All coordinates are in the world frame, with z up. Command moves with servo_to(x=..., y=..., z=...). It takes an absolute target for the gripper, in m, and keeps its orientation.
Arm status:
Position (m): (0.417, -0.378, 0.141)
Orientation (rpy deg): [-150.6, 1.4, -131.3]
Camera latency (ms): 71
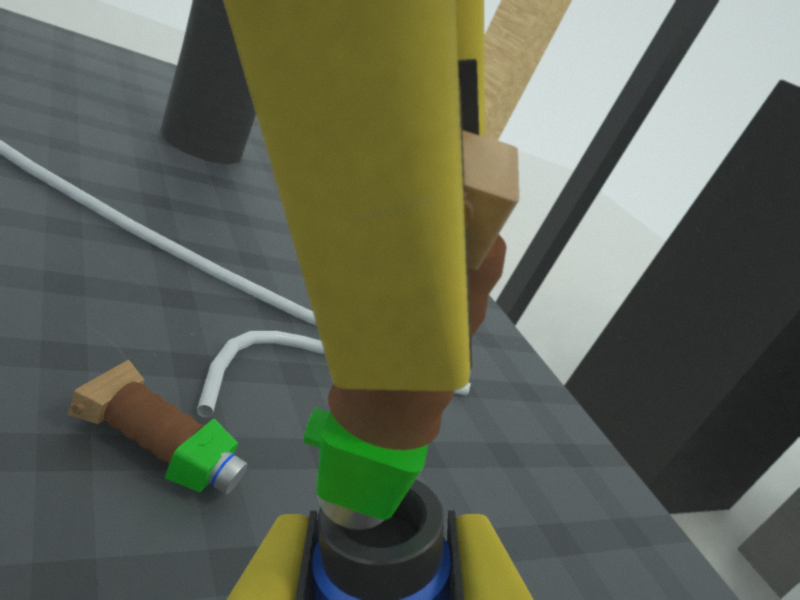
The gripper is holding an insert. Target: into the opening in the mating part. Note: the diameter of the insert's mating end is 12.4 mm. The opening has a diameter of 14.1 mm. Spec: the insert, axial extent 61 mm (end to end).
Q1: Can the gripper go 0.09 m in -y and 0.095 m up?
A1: servo_to(x=0.417, y=-0.468, z=0.236)
